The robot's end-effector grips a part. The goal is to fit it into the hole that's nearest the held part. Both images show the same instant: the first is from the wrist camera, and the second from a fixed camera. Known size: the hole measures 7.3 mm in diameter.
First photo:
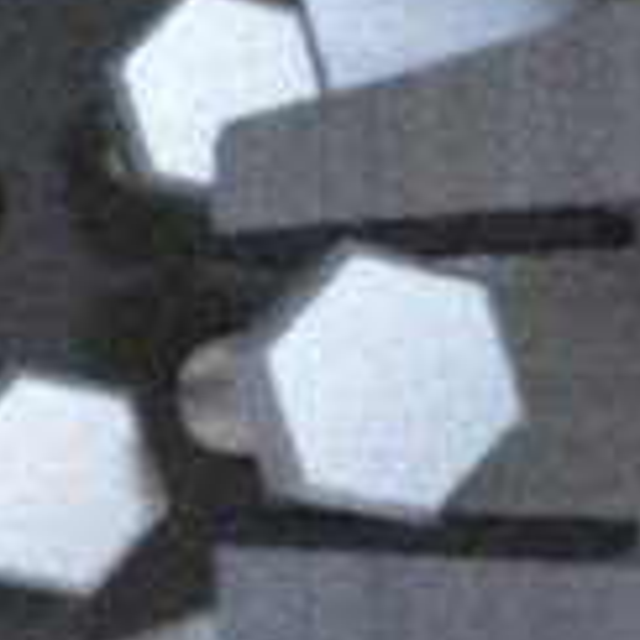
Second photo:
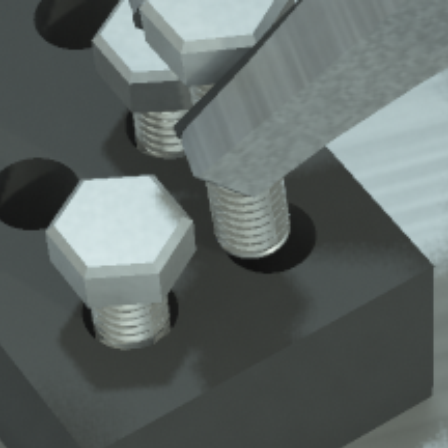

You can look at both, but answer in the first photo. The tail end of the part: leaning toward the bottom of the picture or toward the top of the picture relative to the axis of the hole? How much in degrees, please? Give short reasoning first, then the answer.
Tip at [235, 395]
20 mm back along its center line: [346, 387]
If it were straight, that would be at [373, 391]
The difference has a component of 5.2 px toward the top of the picture
At about 25.58 px/mm, that's 5.2 / 25.58 = 0.2 mm
Its tail end leans asin(0.2 / 20) = 1° that way, so its tip points toward the bottom of the picture
=> Up, 1 degree
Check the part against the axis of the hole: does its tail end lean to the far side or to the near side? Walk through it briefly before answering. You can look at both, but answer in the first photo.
If it were straight, the part would be seen about 15° from end-on
It's seen about 12° from end-on
Its tail end leans 15 - 12 = 3° to the near side, so its tip points to the far side
=> Near side
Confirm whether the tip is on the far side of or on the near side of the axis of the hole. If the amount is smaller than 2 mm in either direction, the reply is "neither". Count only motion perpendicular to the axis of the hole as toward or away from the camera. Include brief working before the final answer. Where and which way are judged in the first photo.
The first photo: tip at [235, 395], hole at [252, 395]
The second photo: tip at [252, 230], hole at [269, 236]
Let g be the gap along the axis, d the offset away from the first photo's camera, and s the offset downward in the first photo
s ≈ 0.0 mm
In the first photo it looks -0.9 mm out along the axis: 0.28 g + 0.96 d = -0.9
In the second photo it looks 0.5 mm out along the axis: 0.63 g + 0.19 d - 0.75 s = 0.5
Solving: g = 1.2 mm, d = -1.3 mm
=> neither
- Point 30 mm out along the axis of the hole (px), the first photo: [497, 389]
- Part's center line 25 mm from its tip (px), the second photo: [217, 6]
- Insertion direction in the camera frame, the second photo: [0.00, 0.56, 0.83]
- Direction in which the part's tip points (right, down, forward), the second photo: [0.06, 0.55, 0.83]
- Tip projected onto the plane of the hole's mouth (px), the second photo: [253, 239]
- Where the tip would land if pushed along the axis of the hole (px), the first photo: [228, 395]
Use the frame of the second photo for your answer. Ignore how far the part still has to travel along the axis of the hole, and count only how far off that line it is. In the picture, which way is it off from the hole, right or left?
left
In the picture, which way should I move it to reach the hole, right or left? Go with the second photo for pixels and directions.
right
